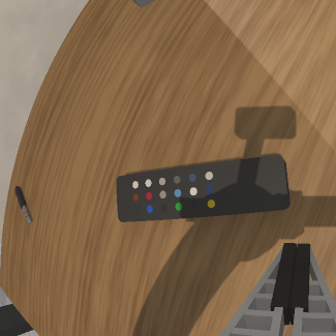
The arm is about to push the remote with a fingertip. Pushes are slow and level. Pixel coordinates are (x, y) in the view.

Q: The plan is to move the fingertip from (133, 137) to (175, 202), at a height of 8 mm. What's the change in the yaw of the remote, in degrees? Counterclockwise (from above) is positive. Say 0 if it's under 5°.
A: 23
